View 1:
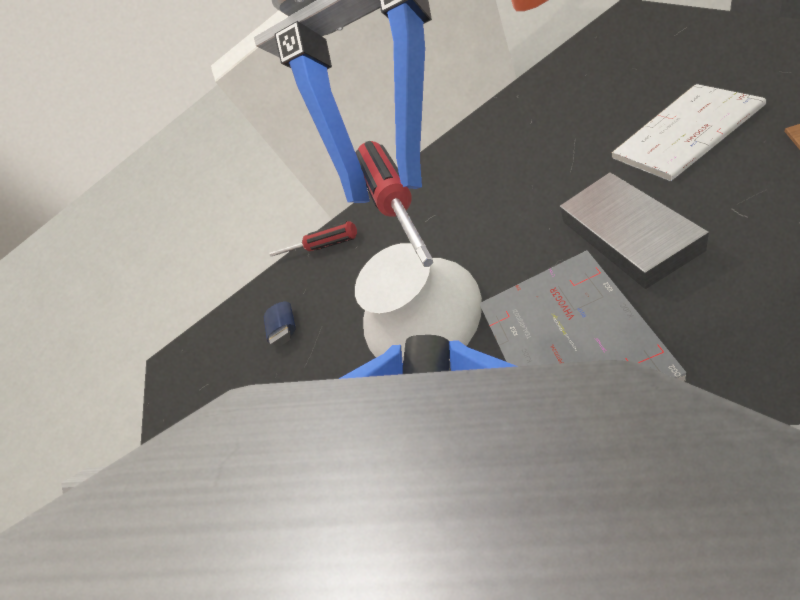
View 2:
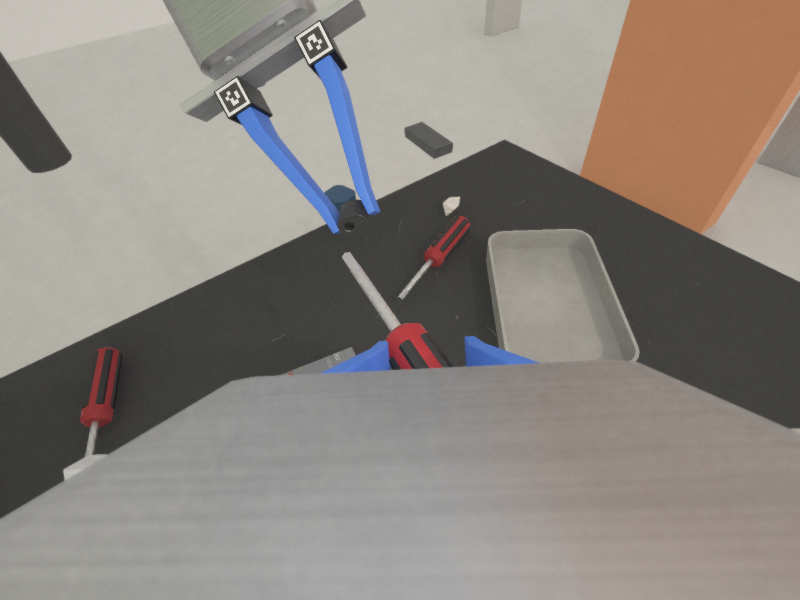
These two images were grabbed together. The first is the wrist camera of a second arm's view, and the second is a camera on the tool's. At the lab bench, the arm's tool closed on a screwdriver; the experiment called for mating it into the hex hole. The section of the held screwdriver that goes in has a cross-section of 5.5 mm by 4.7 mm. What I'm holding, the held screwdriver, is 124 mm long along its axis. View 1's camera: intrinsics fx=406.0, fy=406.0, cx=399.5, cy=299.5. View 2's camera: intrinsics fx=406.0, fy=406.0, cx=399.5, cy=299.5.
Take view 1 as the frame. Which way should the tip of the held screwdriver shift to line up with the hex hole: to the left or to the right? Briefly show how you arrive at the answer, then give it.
Tip at (428, 262), hex hole at (433, 342)
Gap along the axis ≈ 35.4 mm
Pushed straight in, it lands at (421, 335)
Its miss has a component of 13.0 px to the left
Scale that way ≈ 2.47 px/mm
Offset = 13.0 / 2.47 = 5.3 mm
Answer: right
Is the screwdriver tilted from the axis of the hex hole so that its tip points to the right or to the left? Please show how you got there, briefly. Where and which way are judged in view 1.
Tip at (428, 262)
50 mm back along its center line: (398, 208)
If it were straight, that would be at (435, 181)
The difference has a component of 35.8 px to the left
At about 1.93 px/mm, that's 35.8 / 1.93 = 18.5 mm
Its tail end leans asin(18.5 / 50) = 22° that way, so its tip points to the right
Answer: right
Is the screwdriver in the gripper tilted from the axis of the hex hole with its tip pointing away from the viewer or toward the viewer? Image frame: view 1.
toward
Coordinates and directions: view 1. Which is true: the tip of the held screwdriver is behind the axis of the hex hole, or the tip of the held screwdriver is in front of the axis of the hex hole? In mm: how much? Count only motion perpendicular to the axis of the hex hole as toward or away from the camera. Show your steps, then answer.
View 1: tip at (428, 262), hex hole at (433, 342)
View 2: tip at (346, 255), hex hole at (349, 227)
Let g be the gap along the axis, d the offset away from view 1's camera, and s the offset to the right in view 1
s ≈ -5.2 mm
In view 1 it looks 34.6 mm out along the axis: 0.91 g - 0.41 d - 0.01 s = 34.6
In view 2 it looks 14.3 mm out along the axis: 0.58 g + 0.62 d + 0.54 s = 14.3
Solving: g = 35.5 mm, d = -5.6 mm
Answer: in front, 5.6 mm
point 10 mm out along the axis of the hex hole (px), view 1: (435, 320)
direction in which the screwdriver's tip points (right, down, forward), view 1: [0.26, 0.64, -0.72]
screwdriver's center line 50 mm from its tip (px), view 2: (393, 324)
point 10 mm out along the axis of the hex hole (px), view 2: (347, 237)
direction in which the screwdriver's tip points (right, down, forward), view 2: [-0.49, -0.66, 0.57]
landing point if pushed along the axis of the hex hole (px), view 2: (351, 216)
